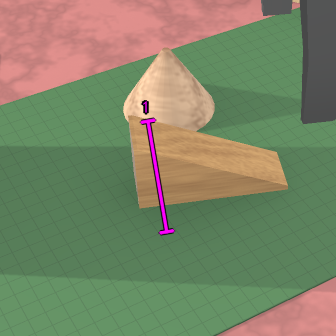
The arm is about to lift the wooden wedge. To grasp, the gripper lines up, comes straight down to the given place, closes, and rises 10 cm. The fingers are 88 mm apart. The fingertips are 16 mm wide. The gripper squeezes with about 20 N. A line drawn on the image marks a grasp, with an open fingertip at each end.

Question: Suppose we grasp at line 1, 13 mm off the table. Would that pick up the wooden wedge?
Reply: Yes.
